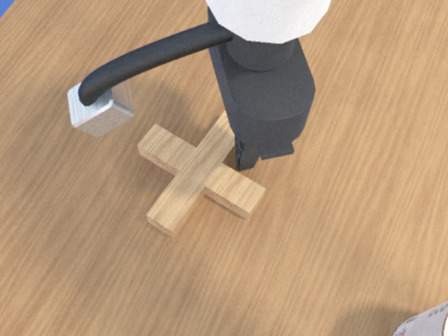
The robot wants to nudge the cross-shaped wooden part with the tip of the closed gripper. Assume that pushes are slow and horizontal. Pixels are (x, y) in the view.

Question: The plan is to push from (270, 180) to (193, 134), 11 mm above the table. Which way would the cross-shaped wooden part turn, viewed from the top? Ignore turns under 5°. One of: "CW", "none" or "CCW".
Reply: CCW
